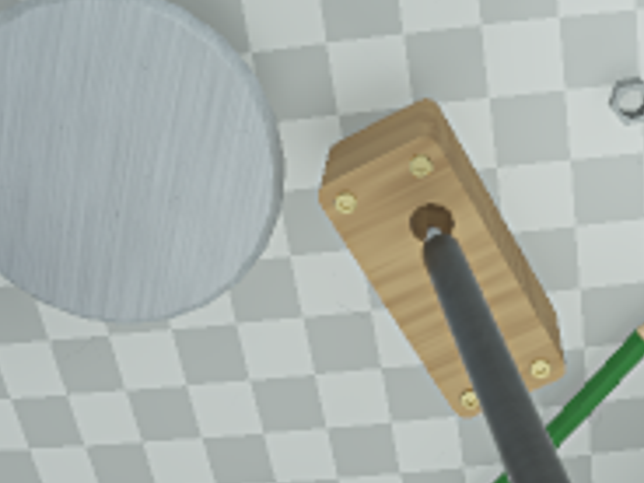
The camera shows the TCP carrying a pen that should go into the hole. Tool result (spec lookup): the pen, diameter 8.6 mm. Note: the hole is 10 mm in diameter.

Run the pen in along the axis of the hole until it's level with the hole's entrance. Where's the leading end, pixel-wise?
(430, 222)
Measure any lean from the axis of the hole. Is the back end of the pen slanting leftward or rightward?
It slants rightward.
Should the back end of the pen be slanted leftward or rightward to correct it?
It should be slanted leftward.
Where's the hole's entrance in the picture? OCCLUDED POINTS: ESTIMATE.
(431, 223)
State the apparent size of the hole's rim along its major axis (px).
45 px
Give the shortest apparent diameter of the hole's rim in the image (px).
40 px
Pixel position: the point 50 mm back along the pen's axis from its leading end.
(482, 348)
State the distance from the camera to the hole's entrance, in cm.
24.8 cm
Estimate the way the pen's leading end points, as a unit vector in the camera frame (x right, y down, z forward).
[-0.21, -0.44, 0.87]
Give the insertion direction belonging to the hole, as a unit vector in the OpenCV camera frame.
[-0.02, -0.44, 0.90]
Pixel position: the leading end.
(430, 227)
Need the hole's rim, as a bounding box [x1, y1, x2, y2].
[409, 203, 454, 243]
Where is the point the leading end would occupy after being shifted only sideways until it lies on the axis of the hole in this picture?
(431, 229)
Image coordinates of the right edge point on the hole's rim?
(454, 224)
